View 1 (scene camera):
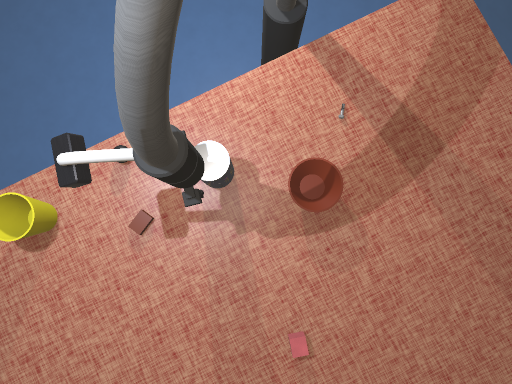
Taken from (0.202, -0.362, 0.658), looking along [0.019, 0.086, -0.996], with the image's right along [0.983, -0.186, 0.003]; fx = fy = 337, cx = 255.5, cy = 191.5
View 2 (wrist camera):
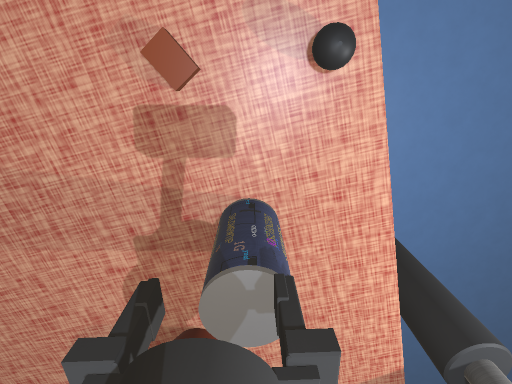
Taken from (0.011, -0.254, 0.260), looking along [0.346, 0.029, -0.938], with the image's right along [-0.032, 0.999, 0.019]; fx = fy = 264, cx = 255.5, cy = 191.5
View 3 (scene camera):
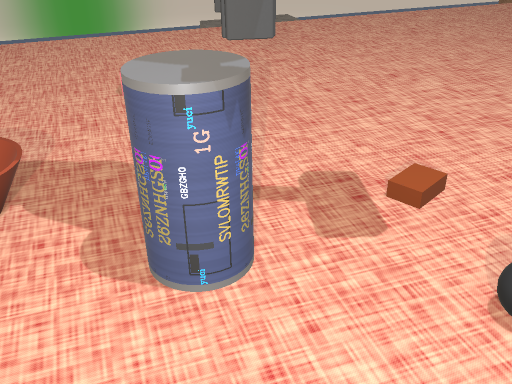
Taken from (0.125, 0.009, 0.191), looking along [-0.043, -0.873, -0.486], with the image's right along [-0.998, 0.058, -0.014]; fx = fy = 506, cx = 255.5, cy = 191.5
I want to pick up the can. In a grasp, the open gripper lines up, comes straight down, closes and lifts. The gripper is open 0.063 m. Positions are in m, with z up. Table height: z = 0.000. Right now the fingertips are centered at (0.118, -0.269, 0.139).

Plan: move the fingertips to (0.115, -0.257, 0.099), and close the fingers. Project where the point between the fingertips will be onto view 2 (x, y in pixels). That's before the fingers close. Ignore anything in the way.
(241, 250)

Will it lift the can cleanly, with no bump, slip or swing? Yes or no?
No
